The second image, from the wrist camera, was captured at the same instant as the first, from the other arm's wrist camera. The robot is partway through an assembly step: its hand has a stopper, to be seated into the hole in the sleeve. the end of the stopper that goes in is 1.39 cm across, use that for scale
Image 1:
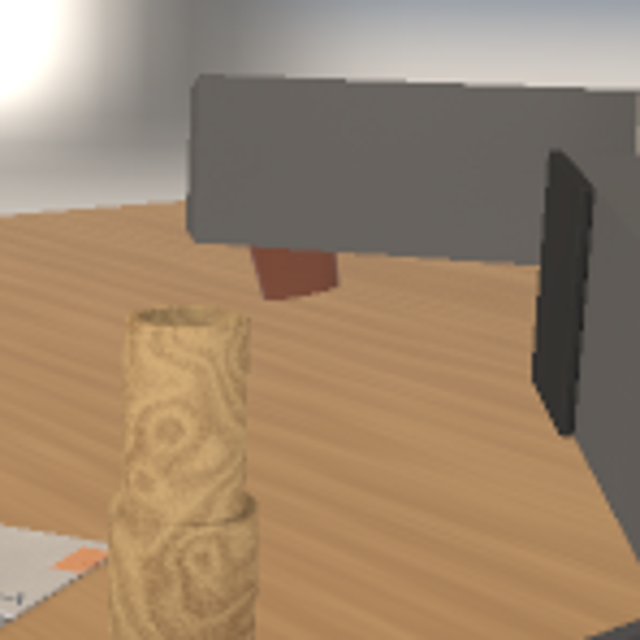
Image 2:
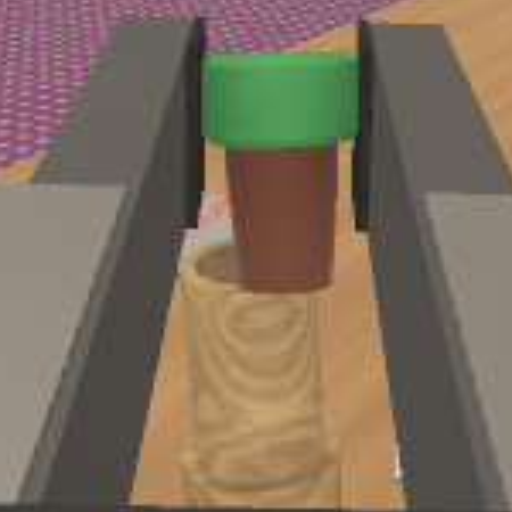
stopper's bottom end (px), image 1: [301, 292]
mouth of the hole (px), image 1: [186, 316]
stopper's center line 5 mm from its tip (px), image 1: [295, 259]
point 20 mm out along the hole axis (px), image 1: [188, 182]
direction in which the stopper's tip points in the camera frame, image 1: [0.19, 0.98, 0.04]
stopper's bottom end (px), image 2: [285, 284]
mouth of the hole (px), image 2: [247, 262]
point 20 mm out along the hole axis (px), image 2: [237, 122]
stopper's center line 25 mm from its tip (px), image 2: [279, 82]
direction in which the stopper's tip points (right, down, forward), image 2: [0.03, 1.00, 0.04]
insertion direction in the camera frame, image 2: [0.05, 0.96, 0.27]
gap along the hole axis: 3.8 mm
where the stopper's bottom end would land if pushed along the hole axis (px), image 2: [287, 312]
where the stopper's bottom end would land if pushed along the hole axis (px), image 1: [300, 318]
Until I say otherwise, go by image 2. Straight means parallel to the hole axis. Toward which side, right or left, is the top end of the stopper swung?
right
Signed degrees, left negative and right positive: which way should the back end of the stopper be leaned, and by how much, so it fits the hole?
-2°
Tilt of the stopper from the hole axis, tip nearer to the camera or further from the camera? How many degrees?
nearer, 13°
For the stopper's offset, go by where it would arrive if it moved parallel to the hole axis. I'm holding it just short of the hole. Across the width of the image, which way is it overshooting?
To the right.
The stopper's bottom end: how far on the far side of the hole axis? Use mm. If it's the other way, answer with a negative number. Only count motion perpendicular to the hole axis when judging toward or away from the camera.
-16.2
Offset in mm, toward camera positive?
16.2 mm
